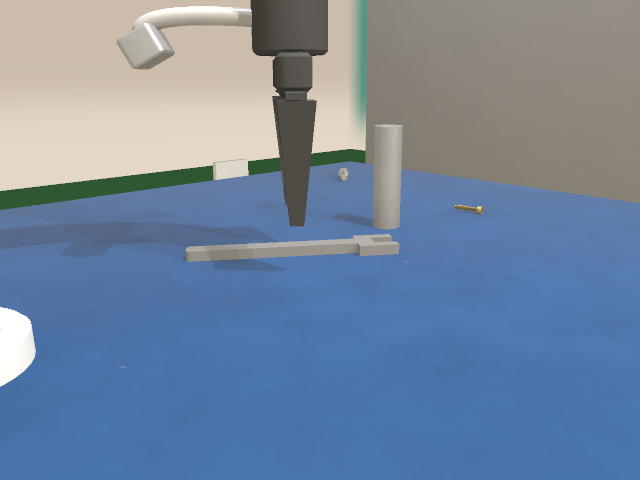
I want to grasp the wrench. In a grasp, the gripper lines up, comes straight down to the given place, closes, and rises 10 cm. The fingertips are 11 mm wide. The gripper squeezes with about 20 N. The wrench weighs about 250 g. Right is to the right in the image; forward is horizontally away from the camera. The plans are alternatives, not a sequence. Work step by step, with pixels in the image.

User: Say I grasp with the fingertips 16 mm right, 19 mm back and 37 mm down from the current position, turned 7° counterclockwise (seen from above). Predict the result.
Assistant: Open fingertips: [304, 249] and [321, 275]
Their height above the table: 5 mm
Way in: a finger hits the wrench at [309, 244].
Answer: A finger hits the wrench on the way in.

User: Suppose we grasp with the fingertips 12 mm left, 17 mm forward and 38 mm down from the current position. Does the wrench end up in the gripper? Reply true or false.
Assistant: Open fingertips: [281, 239] and [284, 262]
Their height above the table: 4 mm
Way in: clear.
The fingers overlap it by 6 mm from their tips.
Width at the pads: 15 mm
Once gripped, the pads press on it head-on.
Weight: about 250 g
Center of mass: [302, 248], 18 mm horizontally from the middle of where it's gripped
The pads can hold that.
Answer: true

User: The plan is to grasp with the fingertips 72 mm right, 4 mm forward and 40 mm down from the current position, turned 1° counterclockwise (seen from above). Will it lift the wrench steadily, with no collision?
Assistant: Open fingertips: [367, 244] and [385, 269]
Their height above the table: 2 mm
Way in: a finger hits the wrench at [369, 236].
Answer: No.

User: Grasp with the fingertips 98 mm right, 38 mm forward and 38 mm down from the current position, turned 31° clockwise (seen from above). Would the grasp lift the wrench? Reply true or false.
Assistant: Open fingertips: [388, 252] and [410, 233]
Their height above the table: 4 mm
Way in: clear.
The fingers overlap it by 5 mm from their tips.
They only catch its edge, so the first finger pushes it aside.
Answer: false

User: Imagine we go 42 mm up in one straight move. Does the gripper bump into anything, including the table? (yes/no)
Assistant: Path of the gripper's tip: [293, 214] to [292, 165]
Height above the table: 42 mm to 84 mm
Nothing is in the way.
Answer: no
